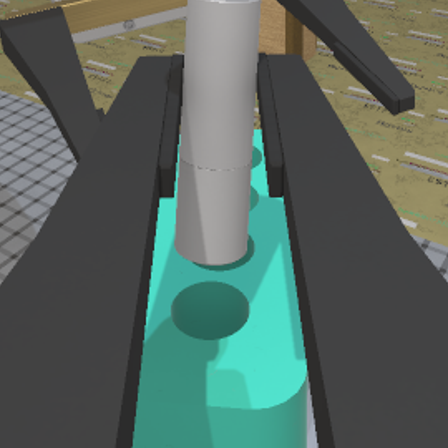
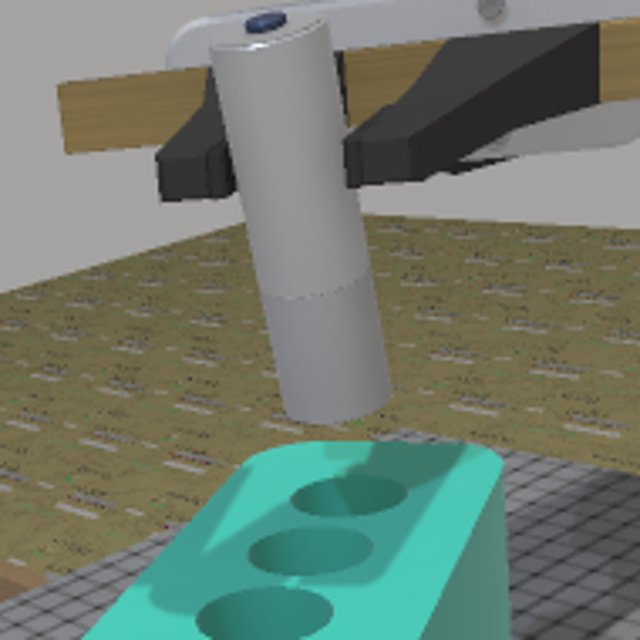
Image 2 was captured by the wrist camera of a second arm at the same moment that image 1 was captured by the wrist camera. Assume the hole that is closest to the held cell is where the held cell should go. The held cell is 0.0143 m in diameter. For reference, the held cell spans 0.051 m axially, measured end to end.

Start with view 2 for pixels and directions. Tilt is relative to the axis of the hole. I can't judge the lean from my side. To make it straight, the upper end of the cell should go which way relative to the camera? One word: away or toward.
away
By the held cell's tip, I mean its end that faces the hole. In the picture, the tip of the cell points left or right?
right
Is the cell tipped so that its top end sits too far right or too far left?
left
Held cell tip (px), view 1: (210, 247)
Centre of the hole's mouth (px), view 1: (210, 309)
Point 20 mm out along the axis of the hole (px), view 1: (208, 219)
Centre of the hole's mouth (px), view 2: (348, 495)
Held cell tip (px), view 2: (338, 401)
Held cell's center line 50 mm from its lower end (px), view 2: (266, 28)
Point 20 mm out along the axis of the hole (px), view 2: (337, 354)
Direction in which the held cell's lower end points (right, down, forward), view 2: [0.25, 0.86, 0.44]
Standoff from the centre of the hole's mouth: 13.6 mm
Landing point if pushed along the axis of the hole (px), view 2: (346, 496)
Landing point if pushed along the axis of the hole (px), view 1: (211, 308)
